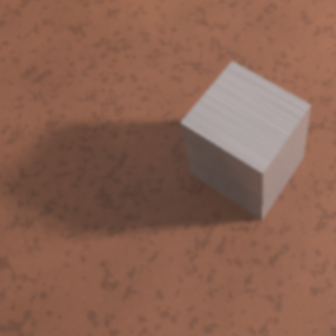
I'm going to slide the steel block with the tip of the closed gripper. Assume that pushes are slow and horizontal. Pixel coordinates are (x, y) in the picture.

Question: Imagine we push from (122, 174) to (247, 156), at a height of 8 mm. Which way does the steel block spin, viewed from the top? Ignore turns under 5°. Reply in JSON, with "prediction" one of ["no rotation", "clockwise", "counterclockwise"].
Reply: {"prediction": "no rotation"}
